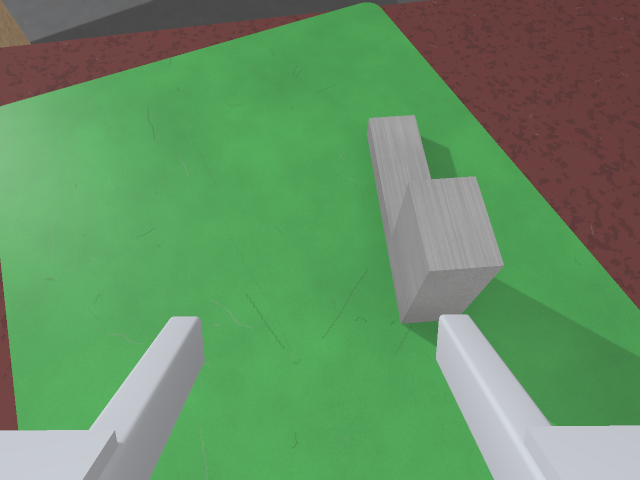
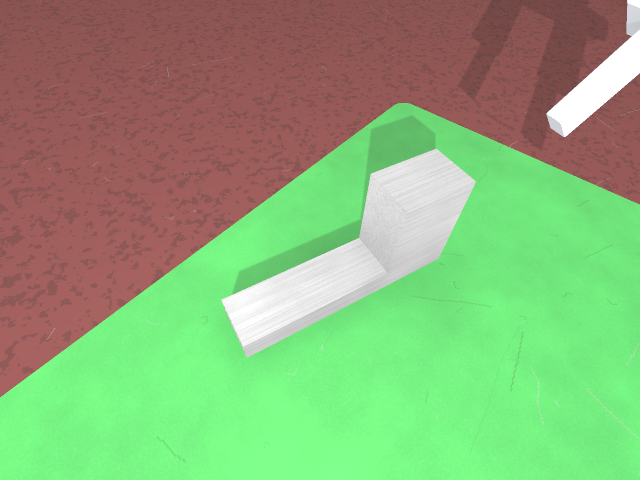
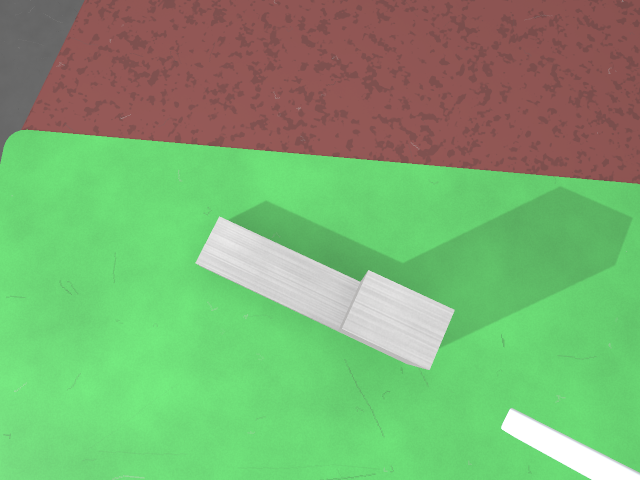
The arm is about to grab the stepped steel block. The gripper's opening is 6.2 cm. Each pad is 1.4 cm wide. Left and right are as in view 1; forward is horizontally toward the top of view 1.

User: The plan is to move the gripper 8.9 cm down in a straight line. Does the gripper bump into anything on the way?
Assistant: Yes
